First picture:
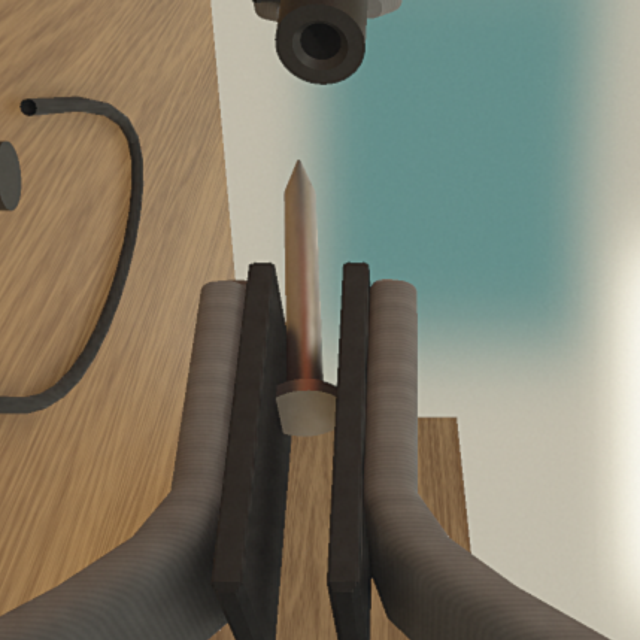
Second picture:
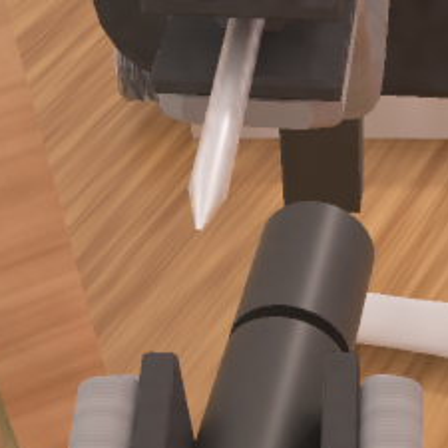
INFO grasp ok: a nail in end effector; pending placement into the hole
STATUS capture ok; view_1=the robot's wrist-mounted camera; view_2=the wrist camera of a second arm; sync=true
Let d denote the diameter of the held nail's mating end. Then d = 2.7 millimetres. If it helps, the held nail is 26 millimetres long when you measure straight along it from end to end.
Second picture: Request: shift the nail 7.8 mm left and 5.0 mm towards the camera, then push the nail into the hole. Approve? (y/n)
No. That move goes the wrong way. Tilt the nail's back end 4.9° right and 3.5° away from the camera, pivoting on its tip. Move the nail 7.8 mm right and 5.0 mm towards the camera. Then slide it straight in.
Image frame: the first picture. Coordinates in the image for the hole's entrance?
(320,45)
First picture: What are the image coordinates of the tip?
(298,161)
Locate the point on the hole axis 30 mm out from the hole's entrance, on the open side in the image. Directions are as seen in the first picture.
(293,316)
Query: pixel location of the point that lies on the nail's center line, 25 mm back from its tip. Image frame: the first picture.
(305,398)
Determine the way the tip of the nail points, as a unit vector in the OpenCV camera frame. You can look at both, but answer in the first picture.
[-0.09, -0.83, 0.56]
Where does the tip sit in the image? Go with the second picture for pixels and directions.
(198,231)
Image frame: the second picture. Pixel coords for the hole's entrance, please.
(317,249)
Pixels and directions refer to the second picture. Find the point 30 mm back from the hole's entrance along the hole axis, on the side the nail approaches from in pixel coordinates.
(383,10)
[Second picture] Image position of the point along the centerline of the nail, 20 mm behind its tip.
(239,51)
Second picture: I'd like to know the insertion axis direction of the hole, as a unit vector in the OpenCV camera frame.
[-0.13, 0.76, -0.63]
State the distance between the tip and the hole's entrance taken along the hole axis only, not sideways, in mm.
3.6 mm
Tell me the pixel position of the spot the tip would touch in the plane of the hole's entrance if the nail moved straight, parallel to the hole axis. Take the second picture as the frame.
(186,264)
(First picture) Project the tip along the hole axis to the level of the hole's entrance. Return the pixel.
(301,135)
